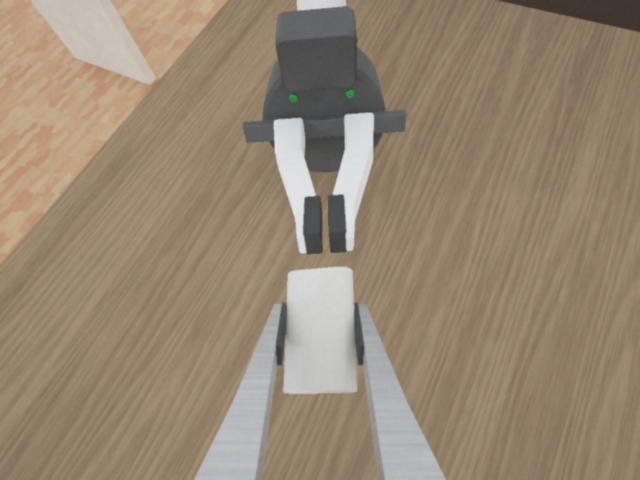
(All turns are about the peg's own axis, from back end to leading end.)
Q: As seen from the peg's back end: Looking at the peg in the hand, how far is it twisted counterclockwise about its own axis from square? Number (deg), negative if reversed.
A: +13
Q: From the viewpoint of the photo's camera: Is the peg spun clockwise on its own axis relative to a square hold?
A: No
